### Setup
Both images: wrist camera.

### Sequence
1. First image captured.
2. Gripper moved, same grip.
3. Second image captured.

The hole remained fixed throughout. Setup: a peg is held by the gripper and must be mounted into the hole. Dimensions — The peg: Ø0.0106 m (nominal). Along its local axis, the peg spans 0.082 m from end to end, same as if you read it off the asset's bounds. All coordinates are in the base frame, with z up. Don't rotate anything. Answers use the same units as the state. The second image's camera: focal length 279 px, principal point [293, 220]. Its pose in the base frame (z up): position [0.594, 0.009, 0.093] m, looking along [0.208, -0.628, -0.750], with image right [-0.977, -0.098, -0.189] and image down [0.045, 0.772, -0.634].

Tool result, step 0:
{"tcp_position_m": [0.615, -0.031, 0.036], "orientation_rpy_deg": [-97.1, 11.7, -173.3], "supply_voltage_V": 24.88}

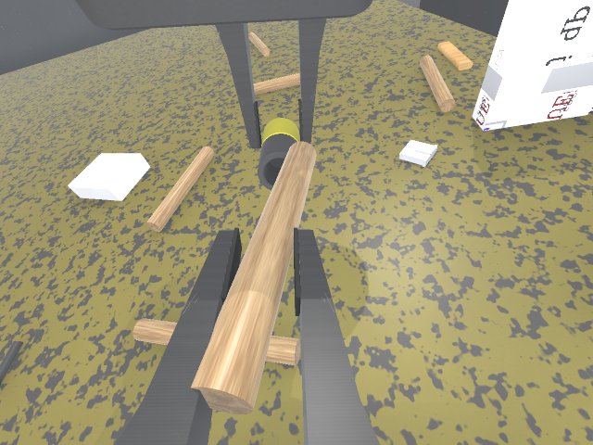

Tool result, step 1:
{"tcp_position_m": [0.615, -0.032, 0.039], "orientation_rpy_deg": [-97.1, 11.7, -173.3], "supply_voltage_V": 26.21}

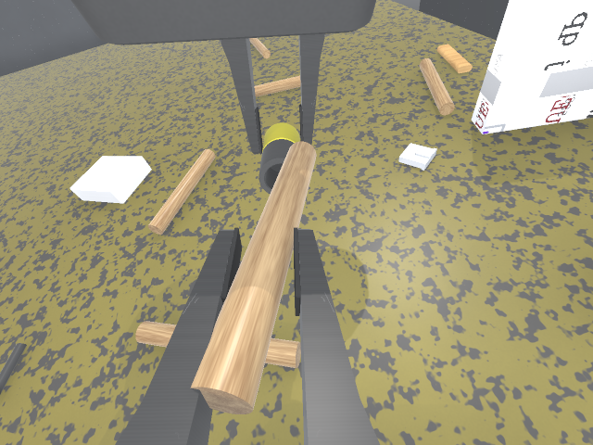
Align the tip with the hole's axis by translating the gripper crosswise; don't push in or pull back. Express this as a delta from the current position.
[0.010, 0.003, -0.010]

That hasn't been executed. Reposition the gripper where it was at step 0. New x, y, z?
[0.615, -0.031, 0.036]

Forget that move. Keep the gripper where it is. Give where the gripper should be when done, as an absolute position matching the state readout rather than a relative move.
[0.615, -0.032, 0.039]

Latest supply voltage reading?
26.21 V
